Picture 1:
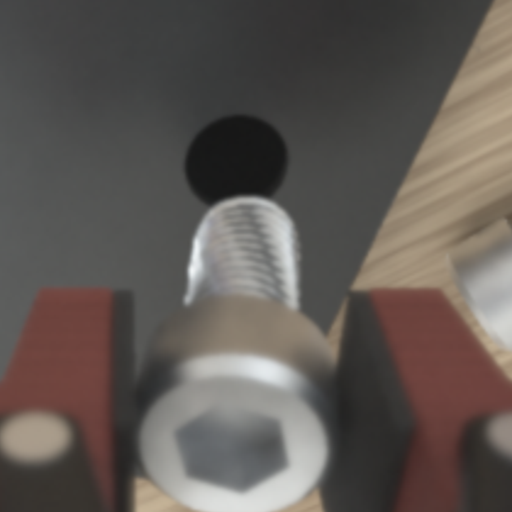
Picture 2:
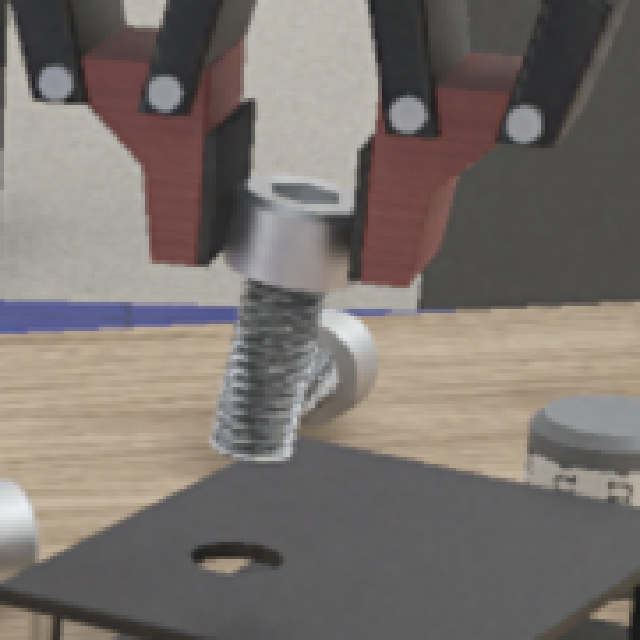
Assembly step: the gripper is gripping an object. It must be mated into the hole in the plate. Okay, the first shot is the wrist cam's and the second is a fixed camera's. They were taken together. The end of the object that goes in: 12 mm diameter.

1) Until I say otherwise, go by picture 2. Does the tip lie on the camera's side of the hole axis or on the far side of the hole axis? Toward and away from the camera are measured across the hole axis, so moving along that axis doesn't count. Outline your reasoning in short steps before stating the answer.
Picture 2: tip at (249, 449), hole at (237, 557)
Picture 1: tip at (246, 240), hole at (236, 164)
Let g be the gap along the axis, d the offset away from picture 2's camera, and s the offset to the right in picture 2
s ≈ 0.6 mm
In picture 2 it looks 15.3 mm out along the axis: 0.94 g + 0.33 d = 15.3
In picture 1 it looks 8.7 mm out along the axis: 0.43 g + 0.9 d - 0.06 s = 8.7
Solving: g = 15.5 mm, d = 2.3 mm
So: far side

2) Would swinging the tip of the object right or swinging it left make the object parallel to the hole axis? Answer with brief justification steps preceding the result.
Tip at (249, 449)
30 mm back along its center line: (294, 246)
If it were straight, that would be at (265, 241)
The difference has a component of 29.3 px right
At about 7.36 px/mm, that's 29.3 / 7.36 = 4.0 mm
Its back end leans asin(4.0 / 30) = 8° that way, so its tip points left
So: right

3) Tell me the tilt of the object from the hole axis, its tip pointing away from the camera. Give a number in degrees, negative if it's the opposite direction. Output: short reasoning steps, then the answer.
Tip at (249, 449)
30 mm back along its center line: (294, 246)
If it were straight, that would be at (265, 241)
The difference has a component of 1.8 px towards the camera
At about 1.88 px/mm, that's 1.8 / 1.88 = 1.0 mm
Its back end leans asin(1.0 / 30) = 2° that way, so its tip points away from the camera
So: +2
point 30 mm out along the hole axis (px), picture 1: (263, 289)
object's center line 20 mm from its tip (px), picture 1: (239, 336)
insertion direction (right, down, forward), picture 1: [0.00, -0.62, 0.79]
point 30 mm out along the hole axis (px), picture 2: (252, 353)
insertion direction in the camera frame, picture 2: [0.00, 0.90, 0.44]
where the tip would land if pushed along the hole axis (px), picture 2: (241, 552)
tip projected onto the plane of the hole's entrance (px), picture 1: (234, 182)
